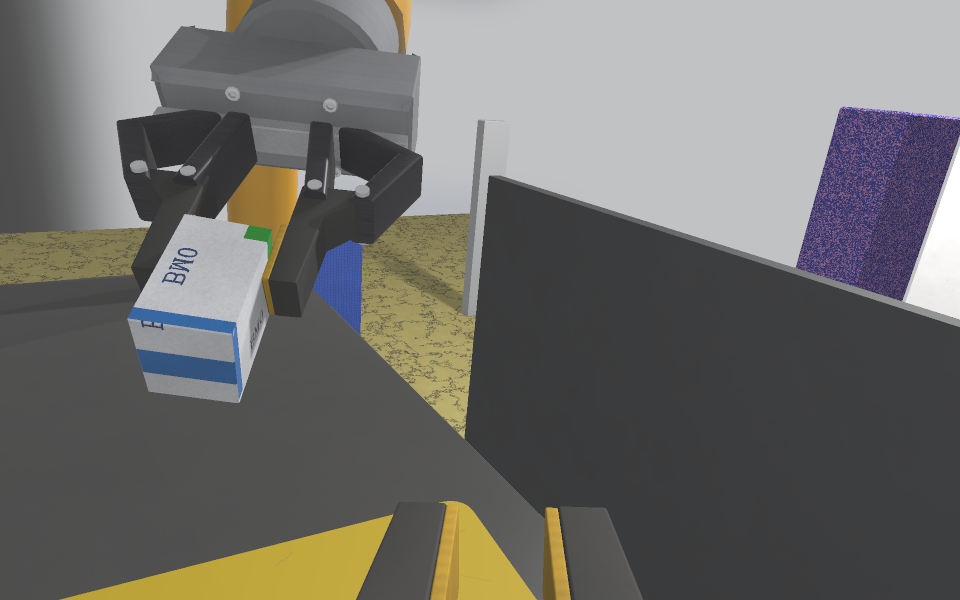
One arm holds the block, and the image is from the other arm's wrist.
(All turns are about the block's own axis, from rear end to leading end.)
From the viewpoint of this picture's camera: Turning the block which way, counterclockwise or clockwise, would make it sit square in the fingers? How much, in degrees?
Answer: 5.9 degrees counterclockwise
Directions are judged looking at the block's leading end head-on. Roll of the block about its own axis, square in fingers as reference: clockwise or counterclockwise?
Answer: clockwise
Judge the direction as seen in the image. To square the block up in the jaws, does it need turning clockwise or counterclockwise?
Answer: counterclockwise
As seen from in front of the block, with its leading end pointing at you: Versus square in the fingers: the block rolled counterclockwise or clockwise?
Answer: clockwise
